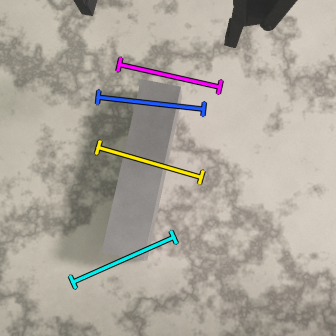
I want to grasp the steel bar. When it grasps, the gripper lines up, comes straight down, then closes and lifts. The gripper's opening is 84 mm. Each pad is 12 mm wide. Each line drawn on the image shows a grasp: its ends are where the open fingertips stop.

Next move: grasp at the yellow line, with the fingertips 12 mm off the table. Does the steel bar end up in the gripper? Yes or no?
Yes
